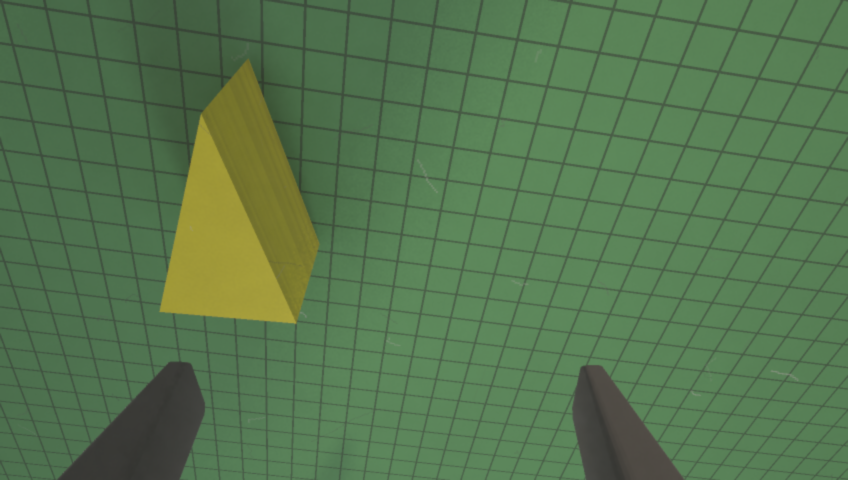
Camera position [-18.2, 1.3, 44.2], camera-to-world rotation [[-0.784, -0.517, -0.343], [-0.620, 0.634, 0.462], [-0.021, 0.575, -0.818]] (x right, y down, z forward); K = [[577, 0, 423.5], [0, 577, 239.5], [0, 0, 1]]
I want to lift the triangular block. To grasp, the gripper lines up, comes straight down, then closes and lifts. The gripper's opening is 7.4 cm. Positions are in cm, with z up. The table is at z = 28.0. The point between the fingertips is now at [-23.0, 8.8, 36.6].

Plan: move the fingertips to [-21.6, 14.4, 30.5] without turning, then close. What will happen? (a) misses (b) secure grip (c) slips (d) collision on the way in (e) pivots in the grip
c
